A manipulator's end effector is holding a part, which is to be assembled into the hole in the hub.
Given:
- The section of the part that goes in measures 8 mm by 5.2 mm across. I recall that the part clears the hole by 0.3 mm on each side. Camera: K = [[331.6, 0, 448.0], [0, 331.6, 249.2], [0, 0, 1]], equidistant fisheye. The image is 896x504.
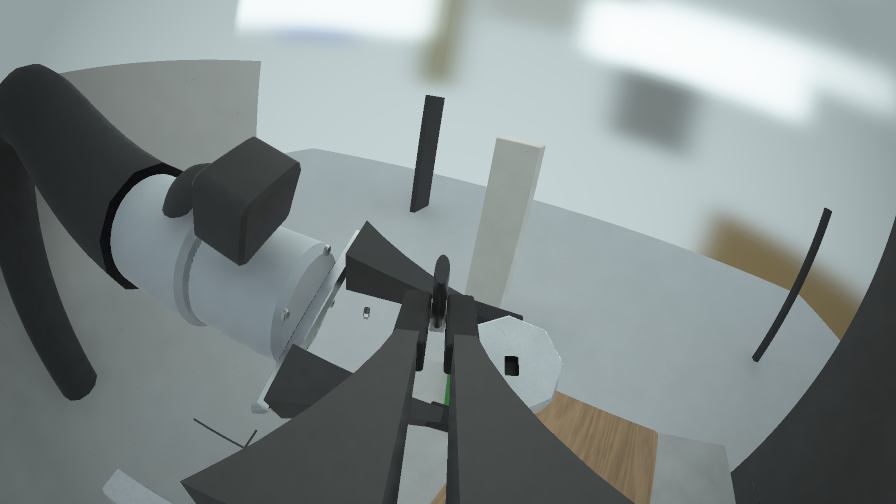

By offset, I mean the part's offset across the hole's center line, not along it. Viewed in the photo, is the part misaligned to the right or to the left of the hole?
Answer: Left
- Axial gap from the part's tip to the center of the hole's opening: 18.1 mm
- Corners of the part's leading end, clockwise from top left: (431, 312), (445, 313), (444, 333), (428, 331)
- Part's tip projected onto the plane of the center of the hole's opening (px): (435, 345)

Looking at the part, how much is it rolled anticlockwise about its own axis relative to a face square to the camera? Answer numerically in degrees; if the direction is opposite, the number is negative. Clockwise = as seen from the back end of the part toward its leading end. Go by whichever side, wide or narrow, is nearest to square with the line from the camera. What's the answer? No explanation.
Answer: 0

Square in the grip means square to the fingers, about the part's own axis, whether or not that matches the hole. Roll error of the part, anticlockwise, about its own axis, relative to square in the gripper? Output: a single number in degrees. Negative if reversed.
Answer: 0
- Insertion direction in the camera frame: [-0.07, 0.69, 0.72]
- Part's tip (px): (437, 322)
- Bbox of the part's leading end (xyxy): [428, 312, 445, 333]
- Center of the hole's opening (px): (511, 365)
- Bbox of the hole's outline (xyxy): [504, 355, 519, 376]
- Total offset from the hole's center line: 31.1 mm
